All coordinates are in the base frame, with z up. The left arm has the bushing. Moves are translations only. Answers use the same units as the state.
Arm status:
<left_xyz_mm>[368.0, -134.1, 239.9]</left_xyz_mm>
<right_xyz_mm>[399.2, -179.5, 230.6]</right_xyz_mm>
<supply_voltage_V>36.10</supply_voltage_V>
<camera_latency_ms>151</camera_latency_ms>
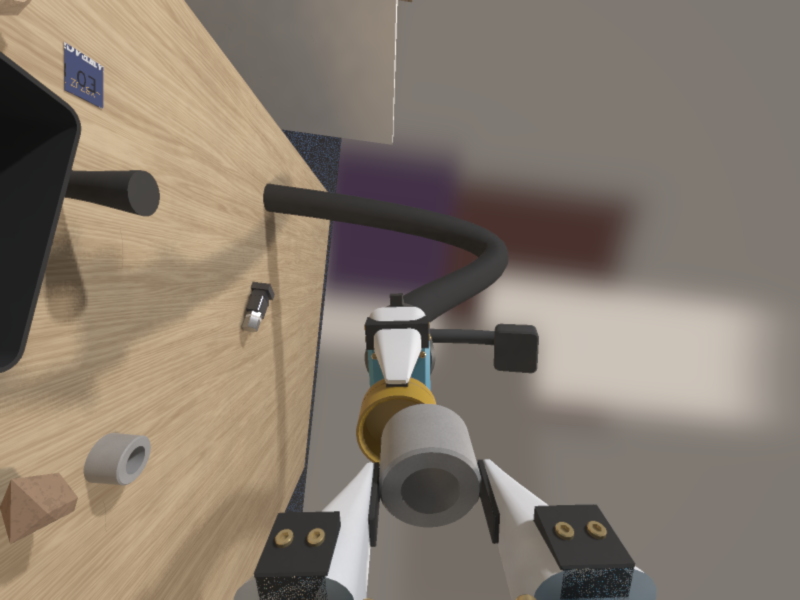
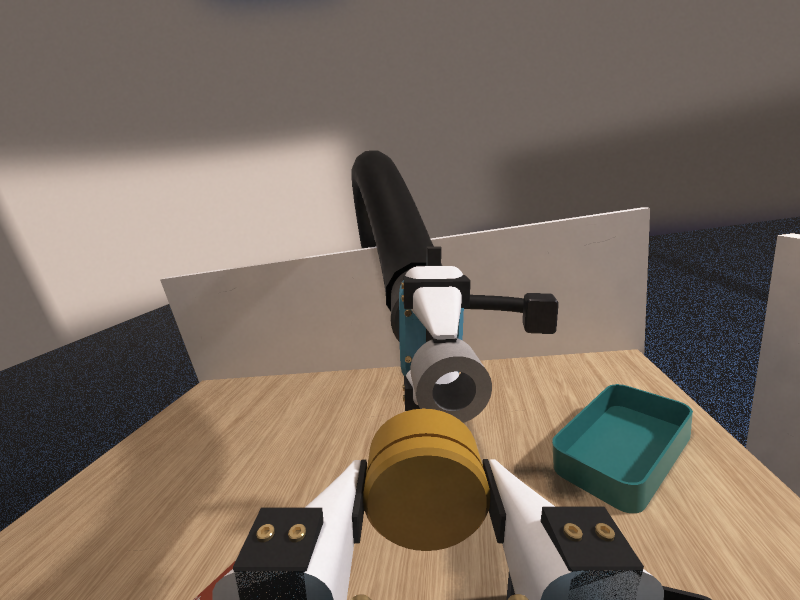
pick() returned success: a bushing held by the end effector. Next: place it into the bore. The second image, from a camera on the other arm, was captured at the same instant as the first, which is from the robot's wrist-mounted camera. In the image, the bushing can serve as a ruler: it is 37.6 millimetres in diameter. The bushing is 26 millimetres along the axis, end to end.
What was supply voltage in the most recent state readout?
36.10 V
